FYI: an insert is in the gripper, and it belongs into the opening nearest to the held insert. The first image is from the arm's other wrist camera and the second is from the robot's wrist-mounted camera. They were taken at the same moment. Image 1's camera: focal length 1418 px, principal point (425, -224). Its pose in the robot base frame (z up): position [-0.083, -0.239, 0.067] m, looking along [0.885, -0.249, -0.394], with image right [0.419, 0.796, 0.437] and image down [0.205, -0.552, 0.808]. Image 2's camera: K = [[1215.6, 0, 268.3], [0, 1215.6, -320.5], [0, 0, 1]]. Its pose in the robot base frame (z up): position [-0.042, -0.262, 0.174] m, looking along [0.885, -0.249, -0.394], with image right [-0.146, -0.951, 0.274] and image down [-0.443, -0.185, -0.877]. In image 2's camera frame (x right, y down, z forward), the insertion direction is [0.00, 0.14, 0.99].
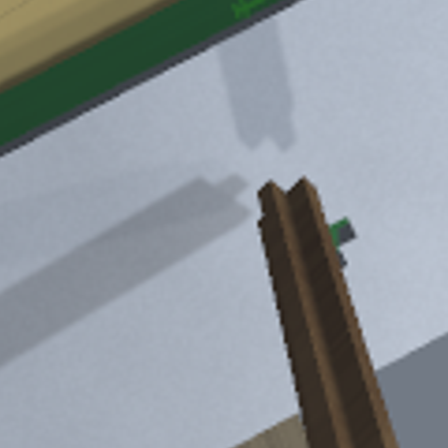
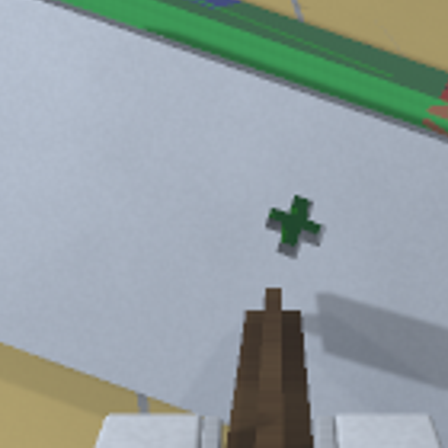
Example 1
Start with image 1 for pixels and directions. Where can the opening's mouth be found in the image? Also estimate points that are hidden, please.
(322, 242)
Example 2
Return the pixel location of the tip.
(286, 202)
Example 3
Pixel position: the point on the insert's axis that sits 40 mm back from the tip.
(347, 428)
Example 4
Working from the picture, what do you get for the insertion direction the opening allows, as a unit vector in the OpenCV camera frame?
[-0.10, -0.09, 0.99]
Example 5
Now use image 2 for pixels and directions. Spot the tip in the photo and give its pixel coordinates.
(273, 317)
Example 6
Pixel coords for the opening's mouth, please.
(295, 226)
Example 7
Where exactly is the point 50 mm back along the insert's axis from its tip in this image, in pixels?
(270, 417)
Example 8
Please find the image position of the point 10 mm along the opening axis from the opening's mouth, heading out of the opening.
(296, 250)
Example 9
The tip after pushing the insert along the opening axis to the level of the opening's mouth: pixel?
(273, 295)
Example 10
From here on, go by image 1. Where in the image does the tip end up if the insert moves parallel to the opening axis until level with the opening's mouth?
(285, 175)
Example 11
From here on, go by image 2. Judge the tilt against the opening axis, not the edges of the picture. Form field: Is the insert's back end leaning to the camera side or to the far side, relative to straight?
The back end leans 10° to the camera side.
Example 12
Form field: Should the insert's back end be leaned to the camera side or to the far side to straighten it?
The back end should be leaned 10° to the far side.
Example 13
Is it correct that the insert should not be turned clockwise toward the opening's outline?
No
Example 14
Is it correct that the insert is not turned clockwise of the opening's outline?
Yes
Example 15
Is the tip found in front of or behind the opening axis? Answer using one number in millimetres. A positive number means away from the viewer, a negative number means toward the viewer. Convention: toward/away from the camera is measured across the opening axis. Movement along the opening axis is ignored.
9.0
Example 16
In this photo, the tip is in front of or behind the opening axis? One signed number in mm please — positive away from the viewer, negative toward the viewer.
9.0
